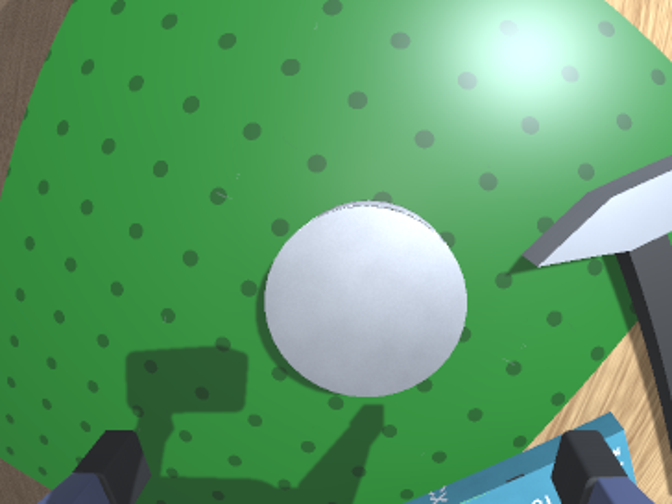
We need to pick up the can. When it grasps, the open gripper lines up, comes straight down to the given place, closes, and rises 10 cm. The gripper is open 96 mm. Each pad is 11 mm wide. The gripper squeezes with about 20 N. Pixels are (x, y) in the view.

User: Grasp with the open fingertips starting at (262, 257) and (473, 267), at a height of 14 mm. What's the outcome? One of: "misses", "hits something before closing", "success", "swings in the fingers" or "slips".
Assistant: success
